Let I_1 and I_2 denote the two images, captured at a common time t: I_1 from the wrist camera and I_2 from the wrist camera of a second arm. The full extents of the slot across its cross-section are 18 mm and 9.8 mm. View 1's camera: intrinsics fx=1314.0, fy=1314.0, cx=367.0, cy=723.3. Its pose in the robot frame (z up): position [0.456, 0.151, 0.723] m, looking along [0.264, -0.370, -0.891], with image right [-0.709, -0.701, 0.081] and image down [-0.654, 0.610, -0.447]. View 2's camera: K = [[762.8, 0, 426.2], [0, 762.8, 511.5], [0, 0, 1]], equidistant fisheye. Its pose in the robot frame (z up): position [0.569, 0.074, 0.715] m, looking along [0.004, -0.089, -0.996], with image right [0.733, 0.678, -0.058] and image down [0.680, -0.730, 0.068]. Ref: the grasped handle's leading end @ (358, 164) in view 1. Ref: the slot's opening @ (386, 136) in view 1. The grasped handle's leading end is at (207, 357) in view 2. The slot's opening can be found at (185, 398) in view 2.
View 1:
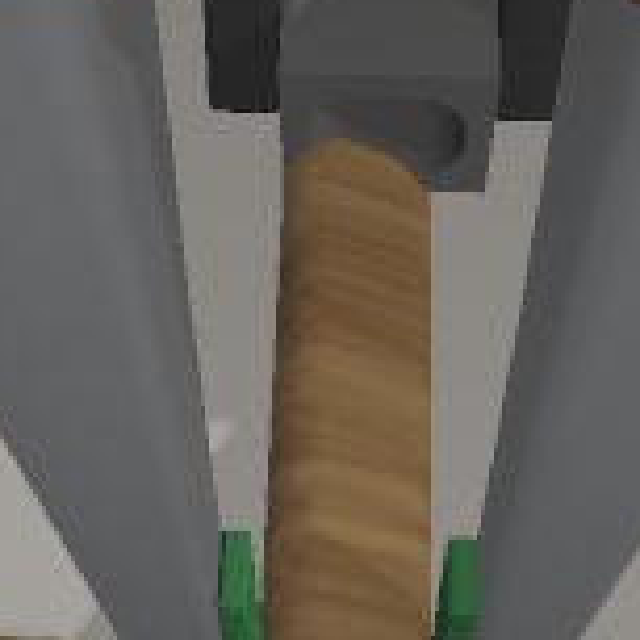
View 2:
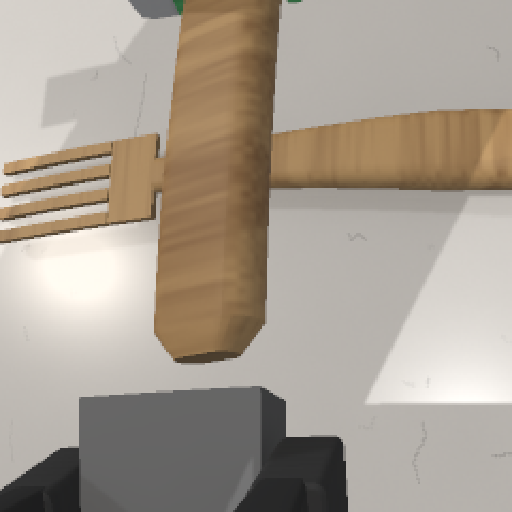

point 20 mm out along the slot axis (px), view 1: (385, 273)
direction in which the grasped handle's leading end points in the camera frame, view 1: [0.02, -0.92, 0.39]
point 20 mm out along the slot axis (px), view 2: (188, 250)
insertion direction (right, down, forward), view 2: [0.02, 1.00, 0.03]
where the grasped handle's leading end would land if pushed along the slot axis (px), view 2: (207, 396)
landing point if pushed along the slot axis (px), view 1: (359, 131)

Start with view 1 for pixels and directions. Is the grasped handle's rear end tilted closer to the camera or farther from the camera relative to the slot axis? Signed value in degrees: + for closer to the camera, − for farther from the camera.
-2

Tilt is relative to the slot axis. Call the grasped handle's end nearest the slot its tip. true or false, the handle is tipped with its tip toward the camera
true

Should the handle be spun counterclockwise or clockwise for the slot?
Counterclockwise

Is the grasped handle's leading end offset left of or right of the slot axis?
left

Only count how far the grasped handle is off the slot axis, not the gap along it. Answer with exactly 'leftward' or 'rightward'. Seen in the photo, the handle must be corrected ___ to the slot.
rightward
